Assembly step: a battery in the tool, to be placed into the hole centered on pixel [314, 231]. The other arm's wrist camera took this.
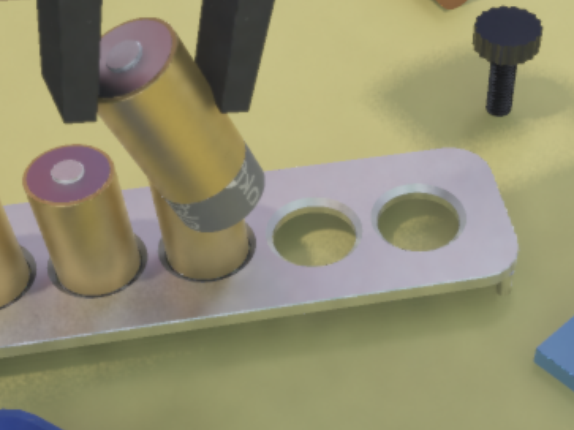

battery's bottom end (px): (221, 193)
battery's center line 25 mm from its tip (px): (177, 131)
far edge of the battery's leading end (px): (217, 159)
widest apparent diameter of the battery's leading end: 96 px
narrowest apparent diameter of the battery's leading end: 67 px
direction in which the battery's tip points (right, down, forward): [0.30, 0.44, 0.85]
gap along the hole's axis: 41.1 mm
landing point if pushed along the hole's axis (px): (238, 294)
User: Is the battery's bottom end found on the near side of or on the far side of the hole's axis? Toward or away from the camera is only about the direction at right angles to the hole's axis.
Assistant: near side
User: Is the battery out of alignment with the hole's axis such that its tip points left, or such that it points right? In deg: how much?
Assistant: right, 19°
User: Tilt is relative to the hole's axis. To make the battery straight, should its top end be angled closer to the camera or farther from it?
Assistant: It should be angled farther from the camera.
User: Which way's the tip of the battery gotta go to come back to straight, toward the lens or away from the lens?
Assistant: Toward
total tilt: 19°
